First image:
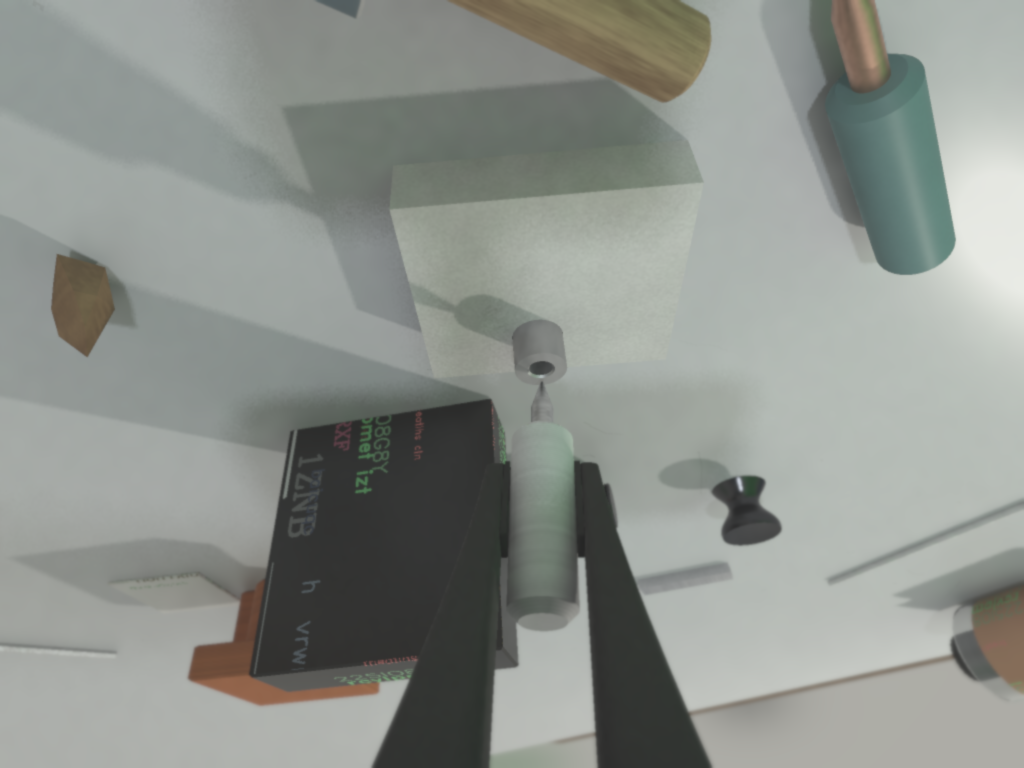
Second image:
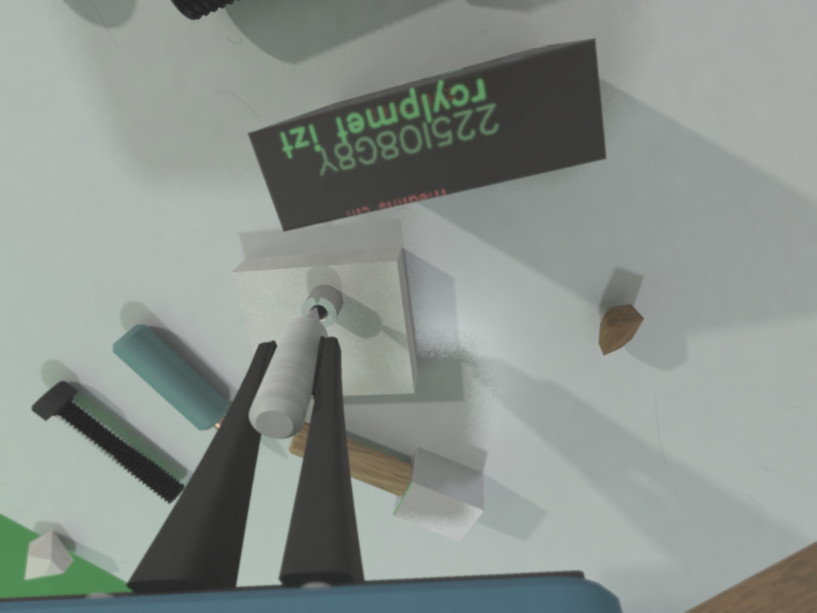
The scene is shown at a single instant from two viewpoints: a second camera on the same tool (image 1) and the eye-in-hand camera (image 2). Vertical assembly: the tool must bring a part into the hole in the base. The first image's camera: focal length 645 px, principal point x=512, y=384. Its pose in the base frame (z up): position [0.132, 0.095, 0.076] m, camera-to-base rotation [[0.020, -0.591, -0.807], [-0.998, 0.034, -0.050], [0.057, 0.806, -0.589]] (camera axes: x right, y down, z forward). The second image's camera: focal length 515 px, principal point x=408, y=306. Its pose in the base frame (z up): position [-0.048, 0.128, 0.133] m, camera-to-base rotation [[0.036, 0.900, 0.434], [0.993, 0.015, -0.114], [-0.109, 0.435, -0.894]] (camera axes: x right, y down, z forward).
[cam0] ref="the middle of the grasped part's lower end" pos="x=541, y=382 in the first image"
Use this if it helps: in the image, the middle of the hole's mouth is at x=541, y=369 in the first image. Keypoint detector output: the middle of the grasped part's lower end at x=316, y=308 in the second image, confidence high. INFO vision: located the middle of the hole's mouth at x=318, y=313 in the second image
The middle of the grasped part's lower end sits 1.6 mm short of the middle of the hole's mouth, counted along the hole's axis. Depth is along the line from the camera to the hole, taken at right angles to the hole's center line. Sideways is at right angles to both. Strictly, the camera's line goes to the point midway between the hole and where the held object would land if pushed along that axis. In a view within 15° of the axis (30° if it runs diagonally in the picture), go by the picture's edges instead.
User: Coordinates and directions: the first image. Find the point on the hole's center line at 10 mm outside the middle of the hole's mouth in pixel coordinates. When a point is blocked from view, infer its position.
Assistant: x=545, y=408

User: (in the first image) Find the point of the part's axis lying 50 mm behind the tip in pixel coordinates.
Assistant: x=543, y=612

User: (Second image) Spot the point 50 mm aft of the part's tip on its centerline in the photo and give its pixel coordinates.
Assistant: x=276, y=419

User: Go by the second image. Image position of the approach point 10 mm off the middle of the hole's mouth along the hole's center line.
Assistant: x=309, y=328

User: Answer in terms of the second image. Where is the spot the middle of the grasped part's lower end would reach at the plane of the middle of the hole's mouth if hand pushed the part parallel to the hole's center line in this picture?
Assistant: x=317, y=306

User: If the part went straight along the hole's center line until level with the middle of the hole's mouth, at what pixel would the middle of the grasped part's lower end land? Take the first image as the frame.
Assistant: x=541, y=376

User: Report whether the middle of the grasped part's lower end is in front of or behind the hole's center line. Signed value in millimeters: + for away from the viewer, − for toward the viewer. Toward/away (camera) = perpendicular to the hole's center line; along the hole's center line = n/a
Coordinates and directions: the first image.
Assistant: 2.4

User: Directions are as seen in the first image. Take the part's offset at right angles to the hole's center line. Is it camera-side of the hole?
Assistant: No.

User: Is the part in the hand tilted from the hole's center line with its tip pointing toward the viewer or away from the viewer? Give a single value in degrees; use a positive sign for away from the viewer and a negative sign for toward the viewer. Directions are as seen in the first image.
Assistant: 4

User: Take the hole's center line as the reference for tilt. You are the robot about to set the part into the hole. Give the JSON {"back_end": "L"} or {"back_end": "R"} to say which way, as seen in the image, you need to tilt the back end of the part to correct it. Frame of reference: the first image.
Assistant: {"back_end": "R"}

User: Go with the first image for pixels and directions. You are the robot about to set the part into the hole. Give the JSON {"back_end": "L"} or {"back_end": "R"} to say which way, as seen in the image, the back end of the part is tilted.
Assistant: {"back_end": "L"}
